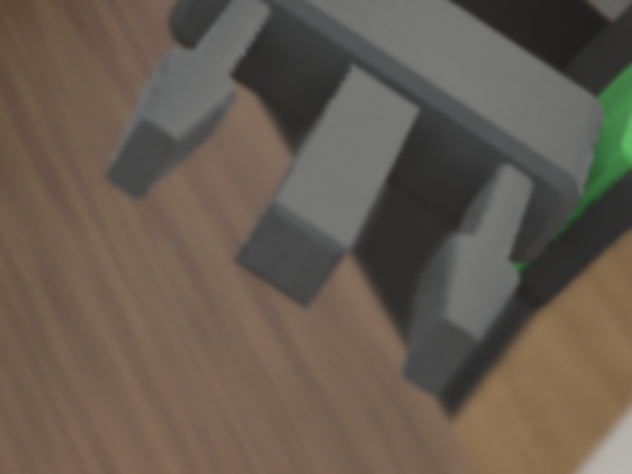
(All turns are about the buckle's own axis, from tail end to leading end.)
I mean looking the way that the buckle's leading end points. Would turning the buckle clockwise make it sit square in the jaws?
No

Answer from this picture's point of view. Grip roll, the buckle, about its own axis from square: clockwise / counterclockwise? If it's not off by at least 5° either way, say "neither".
Counterclockwise

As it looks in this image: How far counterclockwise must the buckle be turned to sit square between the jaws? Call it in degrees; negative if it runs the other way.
-9

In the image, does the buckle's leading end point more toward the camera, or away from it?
Toward
